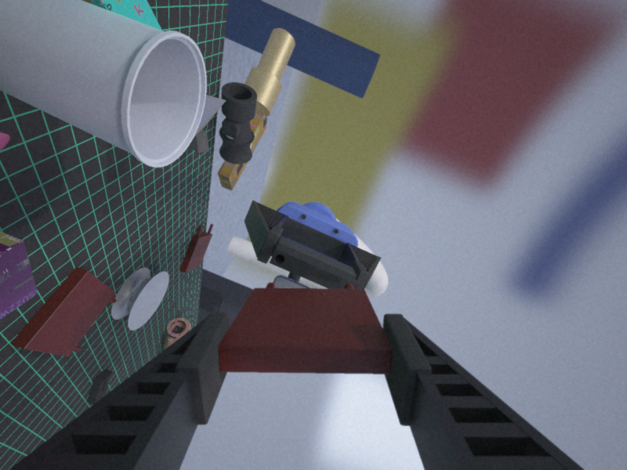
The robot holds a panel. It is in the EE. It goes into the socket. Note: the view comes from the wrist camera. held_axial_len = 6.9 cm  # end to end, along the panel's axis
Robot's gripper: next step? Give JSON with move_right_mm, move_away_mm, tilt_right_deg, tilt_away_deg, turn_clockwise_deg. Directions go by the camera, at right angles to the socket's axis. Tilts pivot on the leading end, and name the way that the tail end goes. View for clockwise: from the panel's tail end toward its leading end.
{"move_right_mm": 2.4, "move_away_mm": -5.3, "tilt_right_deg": 1, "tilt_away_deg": 0, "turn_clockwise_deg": 24}

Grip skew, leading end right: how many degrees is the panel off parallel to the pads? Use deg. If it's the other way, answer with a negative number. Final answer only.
1
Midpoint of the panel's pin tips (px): (309, 286)
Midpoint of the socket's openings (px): (314, 274)
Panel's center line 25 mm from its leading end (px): (308, 304)
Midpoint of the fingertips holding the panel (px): (306, 337)
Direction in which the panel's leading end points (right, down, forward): [0.01, -0.16, 0.99]
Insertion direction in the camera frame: [0.00, -0.17, 0.99]
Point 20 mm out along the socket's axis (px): (314, 286)
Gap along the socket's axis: 4.8 mm
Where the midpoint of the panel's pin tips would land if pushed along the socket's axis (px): (310, 283)
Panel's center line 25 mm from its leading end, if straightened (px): (309, 305)
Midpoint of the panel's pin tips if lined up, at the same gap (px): (314, 277)
